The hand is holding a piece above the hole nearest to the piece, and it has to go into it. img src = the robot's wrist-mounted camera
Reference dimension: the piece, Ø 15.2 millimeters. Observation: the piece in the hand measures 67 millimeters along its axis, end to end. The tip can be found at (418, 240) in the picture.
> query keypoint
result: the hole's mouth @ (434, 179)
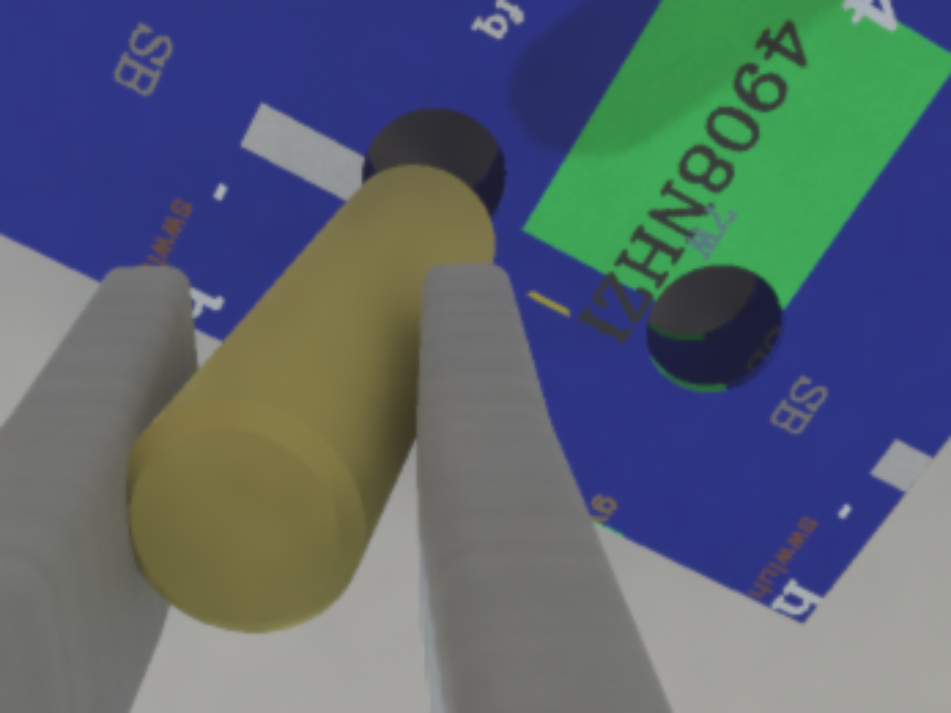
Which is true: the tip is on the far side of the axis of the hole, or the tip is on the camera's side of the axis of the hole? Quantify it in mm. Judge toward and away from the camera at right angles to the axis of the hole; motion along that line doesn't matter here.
far side, 0.9 mm
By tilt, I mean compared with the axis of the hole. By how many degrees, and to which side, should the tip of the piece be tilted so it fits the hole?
10° to the left
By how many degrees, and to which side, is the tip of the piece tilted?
10° to the right
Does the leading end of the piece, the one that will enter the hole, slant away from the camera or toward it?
away
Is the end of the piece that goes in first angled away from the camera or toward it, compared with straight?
away
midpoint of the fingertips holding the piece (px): (312, 379)
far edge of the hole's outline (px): (436, 248)
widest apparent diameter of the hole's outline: 146 px
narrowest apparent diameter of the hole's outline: 140 px
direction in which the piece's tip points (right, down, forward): [0.15, -0.38, 0.92]
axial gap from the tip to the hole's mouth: 15.7 mm
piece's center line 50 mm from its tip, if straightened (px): (424, 491)
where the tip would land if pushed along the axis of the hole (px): (417, 188)
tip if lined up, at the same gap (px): (437, 230)
